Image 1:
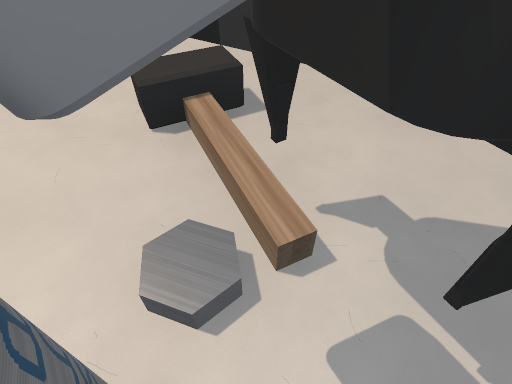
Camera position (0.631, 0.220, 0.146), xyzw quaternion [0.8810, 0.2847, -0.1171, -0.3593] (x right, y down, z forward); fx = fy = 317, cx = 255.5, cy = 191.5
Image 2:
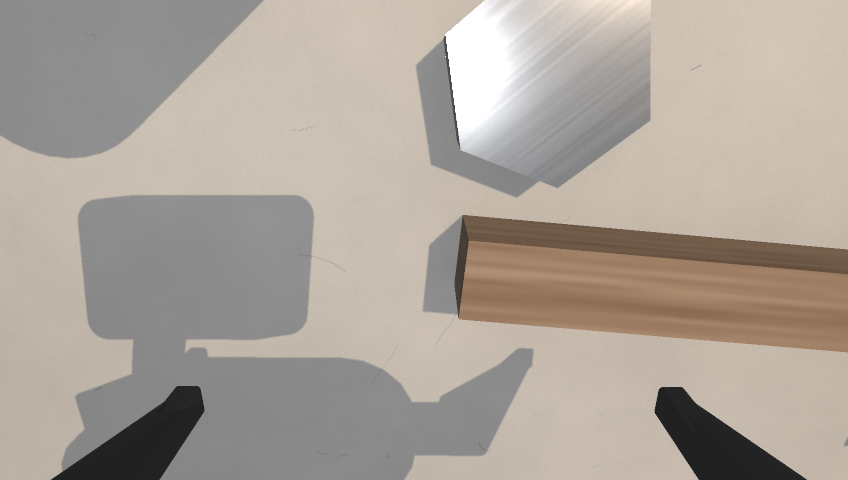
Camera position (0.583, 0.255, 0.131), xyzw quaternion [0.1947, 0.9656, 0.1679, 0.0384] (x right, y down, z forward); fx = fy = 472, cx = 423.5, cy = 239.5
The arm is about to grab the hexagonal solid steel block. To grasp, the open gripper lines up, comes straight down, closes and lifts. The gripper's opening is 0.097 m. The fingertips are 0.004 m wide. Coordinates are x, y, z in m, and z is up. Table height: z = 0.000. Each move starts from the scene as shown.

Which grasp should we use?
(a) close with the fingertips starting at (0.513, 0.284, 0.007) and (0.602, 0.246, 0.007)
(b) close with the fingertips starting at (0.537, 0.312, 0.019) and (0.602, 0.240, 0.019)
(a)

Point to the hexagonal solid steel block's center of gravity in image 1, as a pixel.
(192, 270)
